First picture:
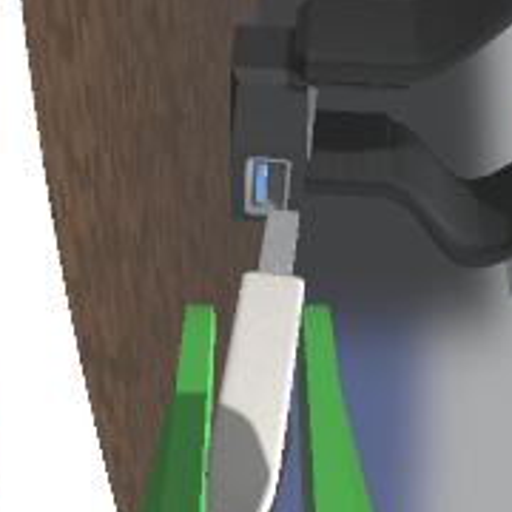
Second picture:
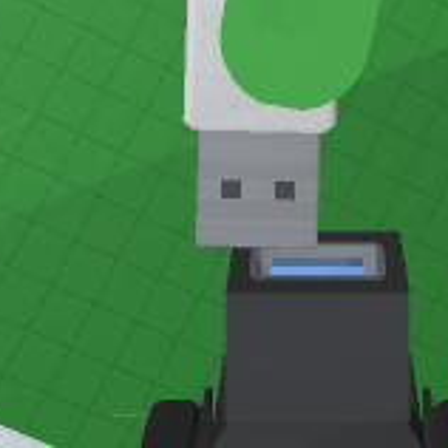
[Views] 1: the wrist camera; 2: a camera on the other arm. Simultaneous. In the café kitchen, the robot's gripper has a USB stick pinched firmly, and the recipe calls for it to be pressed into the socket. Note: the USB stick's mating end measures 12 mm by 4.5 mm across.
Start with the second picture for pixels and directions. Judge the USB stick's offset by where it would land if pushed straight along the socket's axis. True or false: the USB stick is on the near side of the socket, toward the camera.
True

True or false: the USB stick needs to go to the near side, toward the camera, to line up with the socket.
False

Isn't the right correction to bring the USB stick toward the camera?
No

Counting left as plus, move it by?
-6.1 mm

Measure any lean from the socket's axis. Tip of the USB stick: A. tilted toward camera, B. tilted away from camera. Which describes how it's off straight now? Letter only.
A

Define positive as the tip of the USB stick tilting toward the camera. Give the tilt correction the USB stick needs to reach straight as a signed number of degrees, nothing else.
-4

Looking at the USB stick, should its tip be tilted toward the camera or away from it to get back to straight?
away
